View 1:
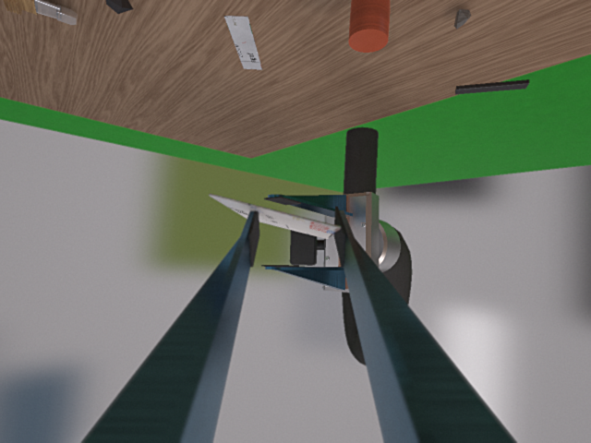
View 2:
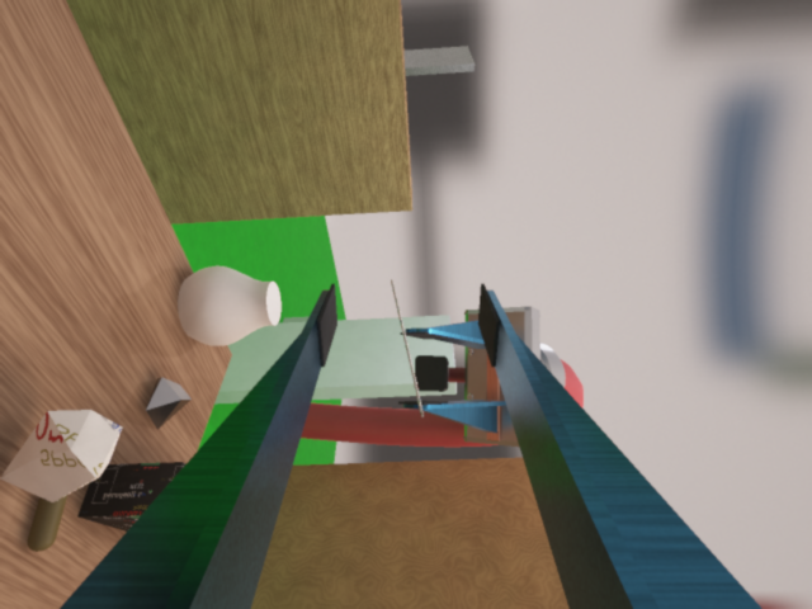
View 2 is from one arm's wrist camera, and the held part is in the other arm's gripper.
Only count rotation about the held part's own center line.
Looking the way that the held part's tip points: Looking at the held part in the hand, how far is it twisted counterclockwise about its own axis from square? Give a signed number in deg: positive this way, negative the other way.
-14
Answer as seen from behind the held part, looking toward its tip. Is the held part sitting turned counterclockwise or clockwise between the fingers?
clockwise
